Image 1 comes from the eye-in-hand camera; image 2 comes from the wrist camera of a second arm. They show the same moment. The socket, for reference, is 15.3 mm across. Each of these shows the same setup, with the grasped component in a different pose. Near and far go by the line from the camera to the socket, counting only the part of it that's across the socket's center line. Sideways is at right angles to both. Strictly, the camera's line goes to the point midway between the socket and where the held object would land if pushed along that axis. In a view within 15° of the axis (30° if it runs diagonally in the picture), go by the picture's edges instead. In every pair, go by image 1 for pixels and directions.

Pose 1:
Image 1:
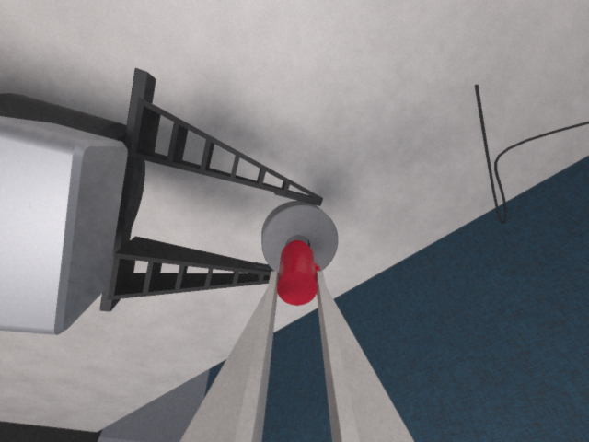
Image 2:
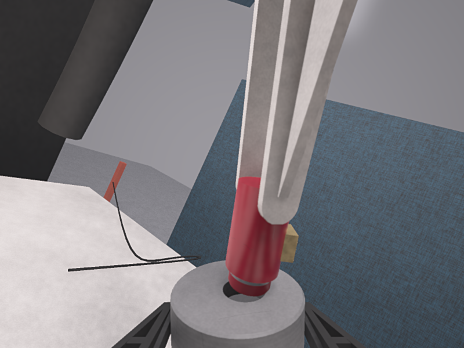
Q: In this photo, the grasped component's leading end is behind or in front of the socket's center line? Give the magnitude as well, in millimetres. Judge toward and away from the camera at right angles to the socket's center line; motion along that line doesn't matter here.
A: behind, 1.1 mm
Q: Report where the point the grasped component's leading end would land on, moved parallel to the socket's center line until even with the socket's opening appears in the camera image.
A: (296, 249)

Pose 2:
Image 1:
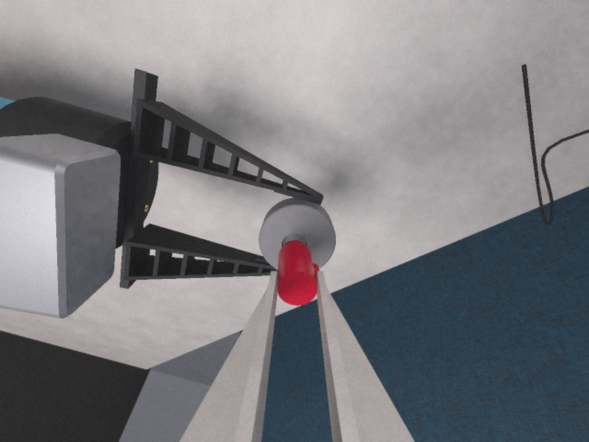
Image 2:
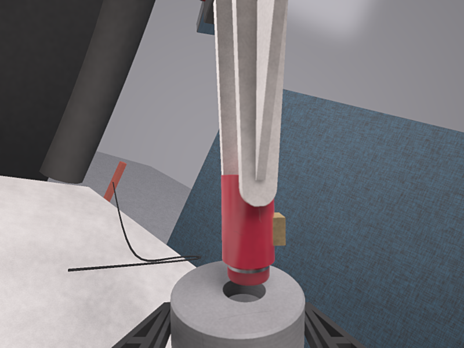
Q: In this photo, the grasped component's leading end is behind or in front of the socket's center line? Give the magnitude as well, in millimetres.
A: behind, 1.7 mm
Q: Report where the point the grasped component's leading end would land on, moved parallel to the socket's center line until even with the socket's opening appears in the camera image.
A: (294, 247)

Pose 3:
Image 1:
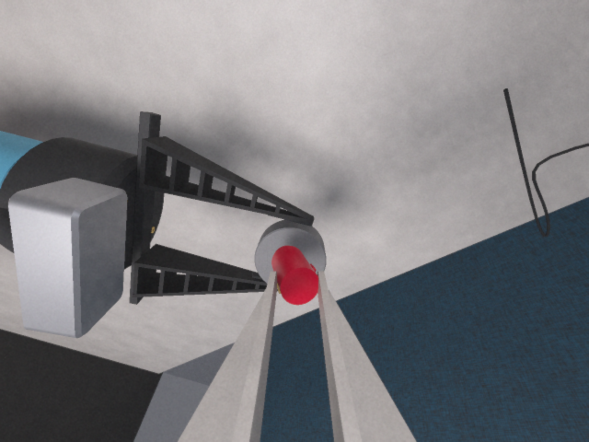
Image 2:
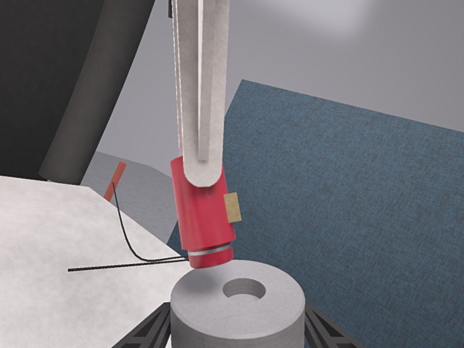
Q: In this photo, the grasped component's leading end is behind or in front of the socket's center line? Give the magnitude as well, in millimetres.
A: in front, 11.3 mm
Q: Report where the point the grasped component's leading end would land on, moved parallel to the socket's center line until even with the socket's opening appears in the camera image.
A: (287, 248)

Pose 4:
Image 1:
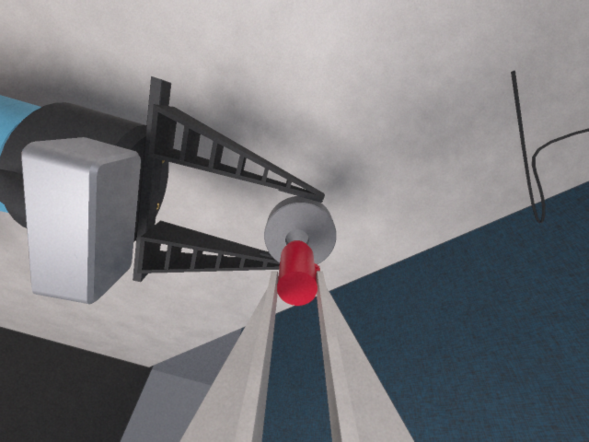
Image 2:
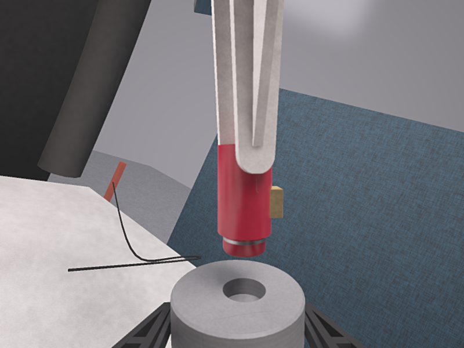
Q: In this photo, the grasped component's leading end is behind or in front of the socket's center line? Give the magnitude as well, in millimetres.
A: 0.0 mm
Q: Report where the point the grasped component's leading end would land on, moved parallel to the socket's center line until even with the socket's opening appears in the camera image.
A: (297, 240)

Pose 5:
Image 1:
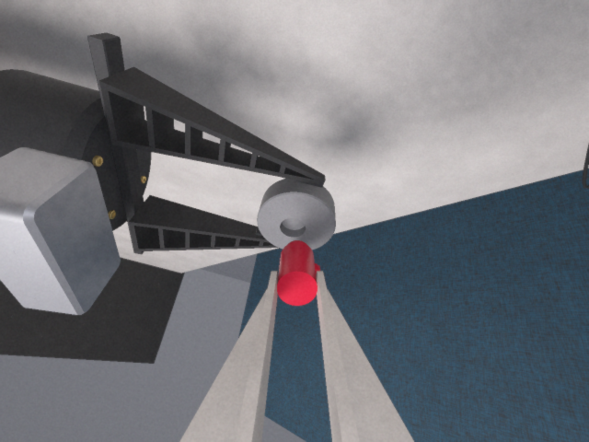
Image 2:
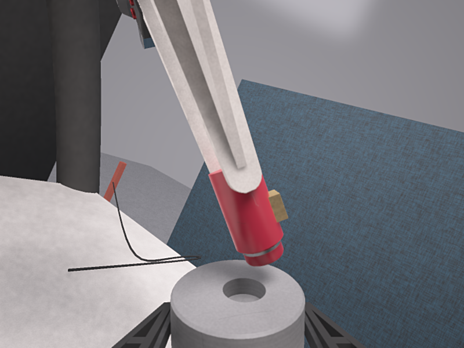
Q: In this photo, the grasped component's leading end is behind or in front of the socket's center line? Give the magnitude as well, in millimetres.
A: behind, 9.1 mm
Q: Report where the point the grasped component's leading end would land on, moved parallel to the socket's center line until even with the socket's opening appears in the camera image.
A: (298, 239)

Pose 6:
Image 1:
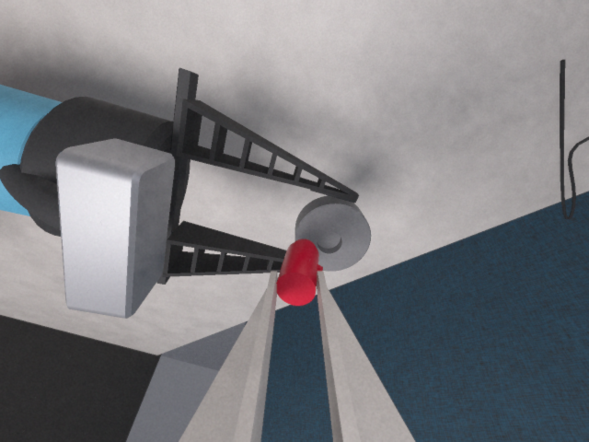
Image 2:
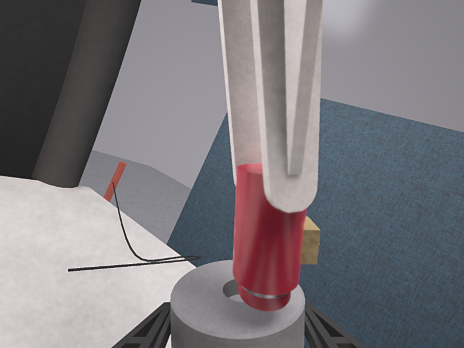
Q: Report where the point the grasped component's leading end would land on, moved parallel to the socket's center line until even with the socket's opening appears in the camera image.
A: (303, 243)
